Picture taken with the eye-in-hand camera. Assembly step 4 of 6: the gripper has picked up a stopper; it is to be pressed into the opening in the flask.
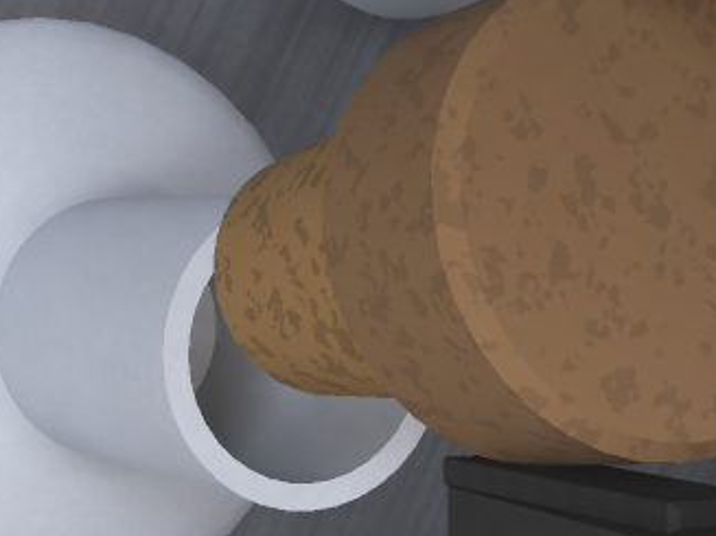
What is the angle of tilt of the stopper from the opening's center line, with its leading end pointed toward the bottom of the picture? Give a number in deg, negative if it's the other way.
7.8
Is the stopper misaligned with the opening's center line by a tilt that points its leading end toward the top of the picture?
No
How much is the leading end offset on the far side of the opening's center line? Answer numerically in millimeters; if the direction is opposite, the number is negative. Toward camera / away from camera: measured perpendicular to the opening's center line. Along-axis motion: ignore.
-4.4
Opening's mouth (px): x=307, y=351
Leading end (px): x=322, y=273
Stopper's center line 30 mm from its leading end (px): x=624, y=212
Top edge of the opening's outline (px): x=318, y=220
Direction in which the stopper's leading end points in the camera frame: [-0.30, 0.14, 0.94]
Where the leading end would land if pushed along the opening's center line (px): x=260, y=270
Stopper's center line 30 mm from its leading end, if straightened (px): x=624, y=289
